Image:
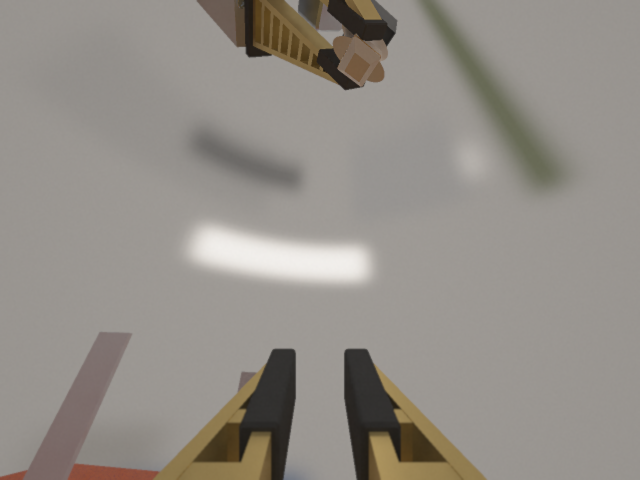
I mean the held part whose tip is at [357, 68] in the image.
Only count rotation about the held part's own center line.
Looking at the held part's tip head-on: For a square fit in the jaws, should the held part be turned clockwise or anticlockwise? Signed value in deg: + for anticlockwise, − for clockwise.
+13.8
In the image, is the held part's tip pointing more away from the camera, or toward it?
Toward
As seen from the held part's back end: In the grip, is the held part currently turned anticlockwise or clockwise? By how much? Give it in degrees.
Anticlockwise, 13.8 degrees
